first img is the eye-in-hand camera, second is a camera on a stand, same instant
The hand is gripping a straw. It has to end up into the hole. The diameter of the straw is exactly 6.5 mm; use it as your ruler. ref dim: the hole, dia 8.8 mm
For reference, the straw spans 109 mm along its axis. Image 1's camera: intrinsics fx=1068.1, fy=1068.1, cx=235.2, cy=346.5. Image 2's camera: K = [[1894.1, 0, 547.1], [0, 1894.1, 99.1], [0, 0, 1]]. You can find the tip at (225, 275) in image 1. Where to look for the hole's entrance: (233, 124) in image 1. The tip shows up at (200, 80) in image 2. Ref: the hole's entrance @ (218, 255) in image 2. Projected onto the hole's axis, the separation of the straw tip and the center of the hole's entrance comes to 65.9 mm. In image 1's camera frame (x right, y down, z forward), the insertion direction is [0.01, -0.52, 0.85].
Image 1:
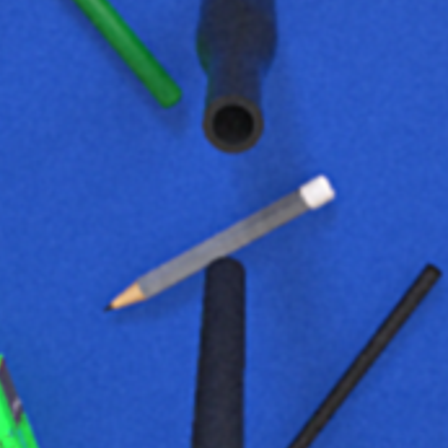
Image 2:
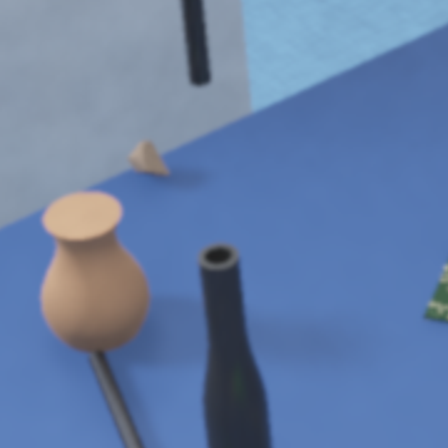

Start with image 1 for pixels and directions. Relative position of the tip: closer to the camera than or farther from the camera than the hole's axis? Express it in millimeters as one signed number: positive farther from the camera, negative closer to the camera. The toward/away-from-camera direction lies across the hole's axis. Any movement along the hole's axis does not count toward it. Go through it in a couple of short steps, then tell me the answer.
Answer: Image 1: tip at (225, 275), hole at (233, 124)
Image 2: tip at (200, 80), hole at (218, 255)
Let g be the gap along the axis, d the offset away from image 1's camera, and s the offset to the right in image 1
s ≈ -0.2 mm
In image 1 it looks 23.0 mm out along the axis: 0.34 g + 0.94 d = 23.0
In image 2 it looks 51.1 mm out along the axis: 0.78 g - 0.36 d + 0.51 s = 51.1
Solving: g = 65.9 mm, d = 0.6 mm
=> +0.6
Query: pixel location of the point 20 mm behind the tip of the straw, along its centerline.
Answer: (222, 342)
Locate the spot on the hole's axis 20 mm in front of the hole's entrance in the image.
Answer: (231, 160)
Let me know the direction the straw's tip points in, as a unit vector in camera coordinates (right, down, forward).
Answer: [0.01, -0.53, 0.85]
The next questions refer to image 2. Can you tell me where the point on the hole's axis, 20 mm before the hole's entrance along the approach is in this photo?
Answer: (212, 204)
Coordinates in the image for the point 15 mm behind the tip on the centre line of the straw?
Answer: (195, 36)
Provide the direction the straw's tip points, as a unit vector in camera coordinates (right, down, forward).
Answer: [-0.02, 0.82, 0.57]
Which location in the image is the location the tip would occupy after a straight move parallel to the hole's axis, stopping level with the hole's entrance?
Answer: (220, 256)
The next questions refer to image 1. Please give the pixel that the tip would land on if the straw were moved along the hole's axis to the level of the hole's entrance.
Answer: (232, 128)
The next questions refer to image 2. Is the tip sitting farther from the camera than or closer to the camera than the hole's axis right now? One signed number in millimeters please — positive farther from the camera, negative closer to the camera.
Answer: -0.6
